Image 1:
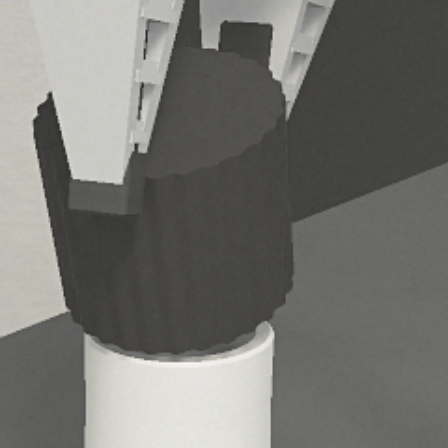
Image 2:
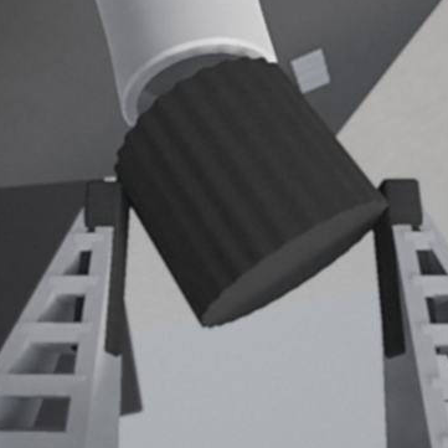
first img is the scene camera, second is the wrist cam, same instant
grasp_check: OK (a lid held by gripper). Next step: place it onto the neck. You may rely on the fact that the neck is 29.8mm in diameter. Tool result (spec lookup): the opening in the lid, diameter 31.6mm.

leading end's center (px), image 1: [178, 281]
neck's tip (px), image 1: [179, 328]
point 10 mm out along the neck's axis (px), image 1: [179, 266]
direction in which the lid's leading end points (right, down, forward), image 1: [0.12, 0.69, 0.72]
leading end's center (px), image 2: [203, 136]
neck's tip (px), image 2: [202, 100]
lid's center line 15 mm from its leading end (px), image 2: [247, 200]
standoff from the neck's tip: 7.1 mm
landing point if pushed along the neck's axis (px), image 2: [195, 104]
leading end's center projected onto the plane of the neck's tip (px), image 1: [177, 324]

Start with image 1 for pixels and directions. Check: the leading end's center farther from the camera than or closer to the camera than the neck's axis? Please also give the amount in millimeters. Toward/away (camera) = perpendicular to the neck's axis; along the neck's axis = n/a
1.5 mm farther

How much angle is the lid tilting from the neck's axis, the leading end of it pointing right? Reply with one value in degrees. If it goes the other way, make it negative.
6

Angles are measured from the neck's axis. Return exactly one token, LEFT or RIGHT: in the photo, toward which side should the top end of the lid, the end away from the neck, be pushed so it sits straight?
RIGHT

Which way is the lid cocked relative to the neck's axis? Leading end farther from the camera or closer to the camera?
farther
